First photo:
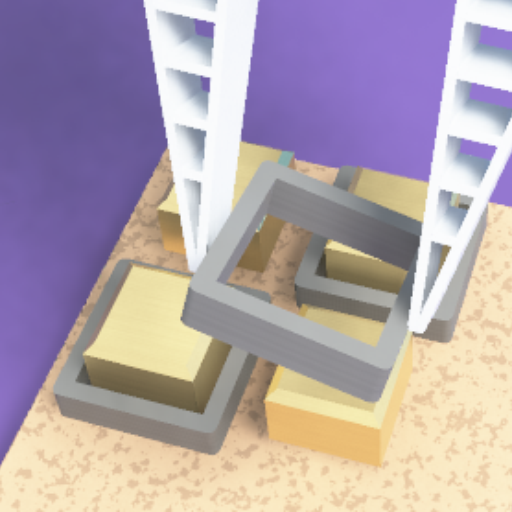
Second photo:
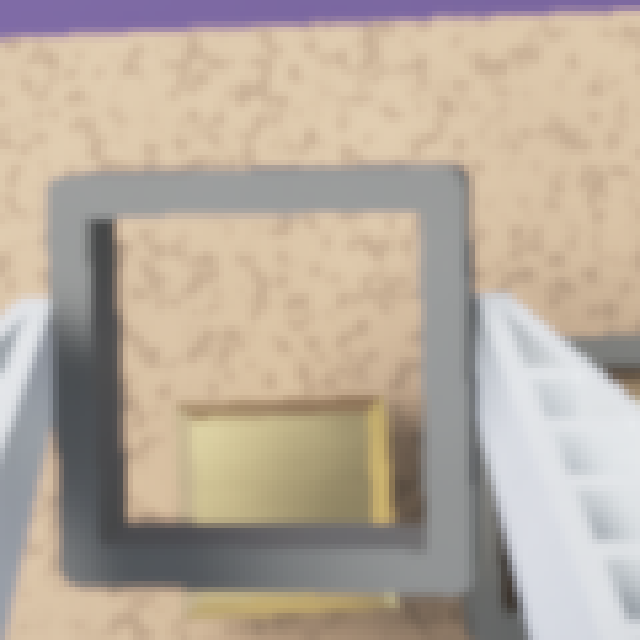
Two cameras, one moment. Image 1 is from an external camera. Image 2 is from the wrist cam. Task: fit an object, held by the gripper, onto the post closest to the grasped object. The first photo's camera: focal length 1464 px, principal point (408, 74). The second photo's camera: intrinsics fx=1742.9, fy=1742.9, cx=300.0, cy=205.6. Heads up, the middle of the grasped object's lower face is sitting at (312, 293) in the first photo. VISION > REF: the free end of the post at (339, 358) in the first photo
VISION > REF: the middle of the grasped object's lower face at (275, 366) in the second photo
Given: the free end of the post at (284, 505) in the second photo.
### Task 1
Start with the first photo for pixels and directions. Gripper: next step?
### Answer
Tilt the object's rear end 15.2 degrees to the left and 6.2 degrees toward the viewer, pivoting on its leading end. Shift the object 0.0043 m to the right and 0.0126 m away from the viewer. Then guide it straight on.
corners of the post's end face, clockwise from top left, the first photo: (308, 307), (400, 330), (372, 412), (276, 388)
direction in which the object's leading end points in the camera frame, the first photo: [-0.26, 0.75, 0.60]
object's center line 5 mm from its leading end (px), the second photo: (264, 375)
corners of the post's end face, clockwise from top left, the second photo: (191, 420), (368, 412), (378, 591), (199, 601)
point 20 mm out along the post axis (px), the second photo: (286, 512)
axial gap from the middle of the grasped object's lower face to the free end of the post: 0.0405 m
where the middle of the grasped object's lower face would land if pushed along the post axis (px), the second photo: (274, 384)
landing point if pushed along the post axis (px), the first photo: (321, 416)
